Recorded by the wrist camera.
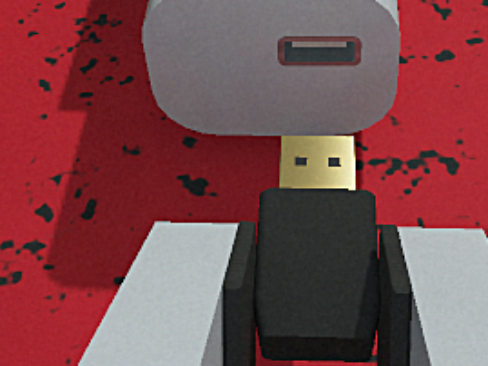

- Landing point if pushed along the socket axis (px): [318, 63]
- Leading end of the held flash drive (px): [317, 143]
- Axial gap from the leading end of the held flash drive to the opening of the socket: 19 mm
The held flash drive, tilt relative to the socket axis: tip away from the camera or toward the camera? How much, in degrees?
Away, 1°
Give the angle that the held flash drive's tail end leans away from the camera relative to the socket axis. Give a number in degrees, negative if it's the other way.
-1
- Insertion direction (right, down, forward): [0.04, -0.69, 0.72]
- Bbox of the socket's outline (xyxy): [283, 41, 355, 61]
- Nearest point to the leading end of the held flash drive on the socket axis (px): [318, 131]
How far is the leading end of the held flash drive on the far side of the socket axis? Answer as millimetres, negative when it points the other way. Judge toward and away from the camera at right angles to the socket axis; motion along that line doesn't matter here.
3
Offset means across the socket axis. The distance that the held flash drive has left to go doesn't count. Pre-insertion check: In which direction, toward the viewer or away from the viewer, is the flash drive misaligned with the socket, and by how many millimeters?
Away from the viewer, 3 mm
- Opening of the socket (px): [319, 51]
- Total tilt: 1°
